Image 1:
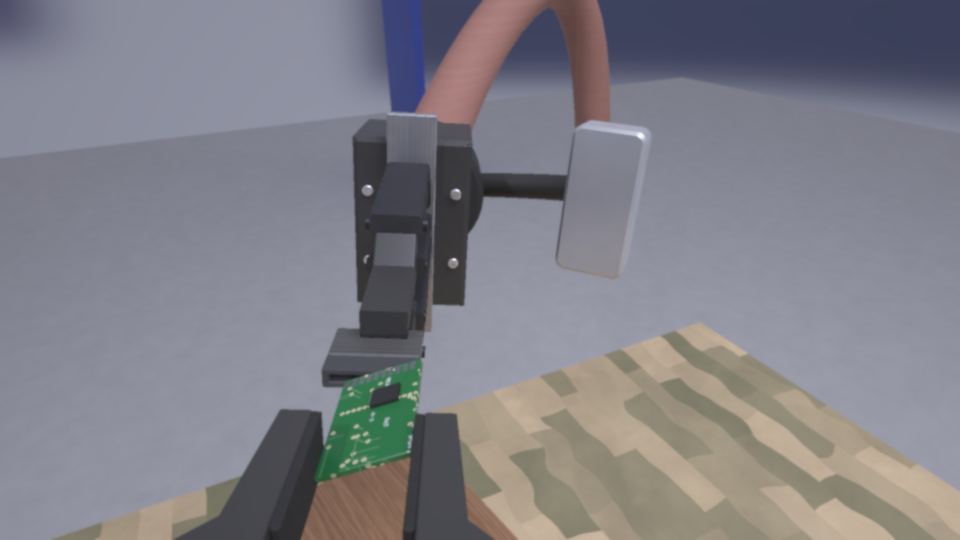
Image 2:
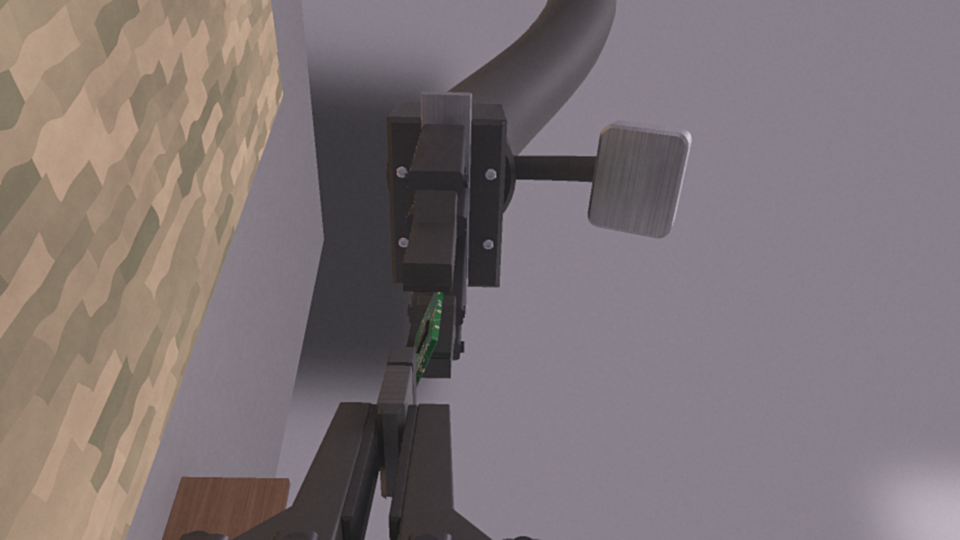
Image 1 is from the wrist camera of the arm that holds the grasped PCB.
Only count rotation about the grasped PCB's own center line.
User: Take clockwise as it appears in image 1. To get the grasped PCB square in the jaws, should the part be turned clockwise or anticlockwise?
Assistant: clockwise
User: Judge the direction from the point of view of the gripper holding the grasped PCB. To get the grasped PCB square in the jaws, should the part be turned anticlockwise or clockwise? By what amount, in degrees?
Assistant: clockwise, 21°
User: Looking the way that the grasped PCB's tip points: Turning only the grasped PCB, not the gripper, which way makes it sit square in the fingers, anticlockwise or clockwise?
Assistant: clockwise
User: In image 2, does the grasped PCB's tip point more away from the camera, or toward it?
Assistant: toward
